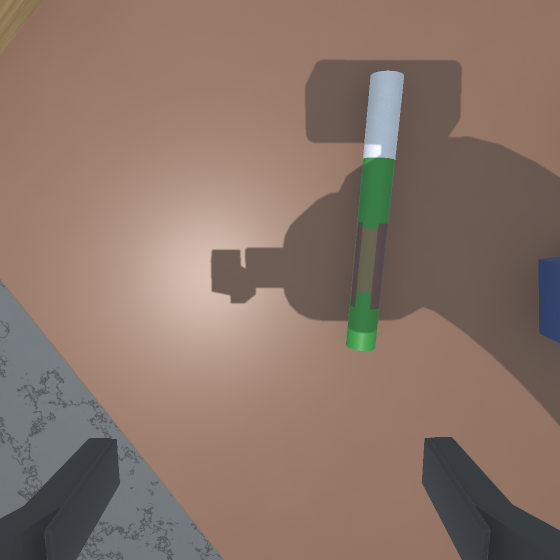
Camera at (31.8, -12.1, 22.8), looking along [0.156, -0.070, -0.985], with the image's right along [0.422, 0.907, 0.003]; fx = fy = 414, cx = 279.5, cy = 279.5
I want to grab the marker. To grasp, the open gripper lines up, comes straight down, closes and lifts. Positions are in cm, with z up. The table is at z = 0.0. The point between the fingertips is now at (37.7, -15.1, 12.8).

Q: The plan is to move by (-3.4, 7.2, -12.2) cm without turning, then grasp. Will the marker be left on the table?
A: No

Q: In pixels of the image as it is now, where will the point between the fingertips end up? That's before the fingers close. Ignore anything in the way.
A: (370, 216)

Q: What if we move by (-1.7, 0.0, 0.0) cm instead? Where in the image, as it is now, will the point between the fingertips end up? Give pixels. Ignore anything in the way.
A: (241, 404)

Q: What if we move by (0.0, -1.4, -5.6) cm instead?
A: (241, 389)

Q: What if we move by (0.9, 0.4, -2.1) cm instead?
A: (295, 436)

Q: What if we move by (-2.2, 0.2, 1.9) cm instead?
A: (233, 423)

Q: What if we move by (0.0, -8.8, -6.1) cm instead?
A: (86, 453)

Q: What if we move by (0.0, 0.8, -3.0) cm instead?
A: (294, 396)

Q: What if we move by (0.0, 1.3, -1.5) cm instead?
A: (312, 412)
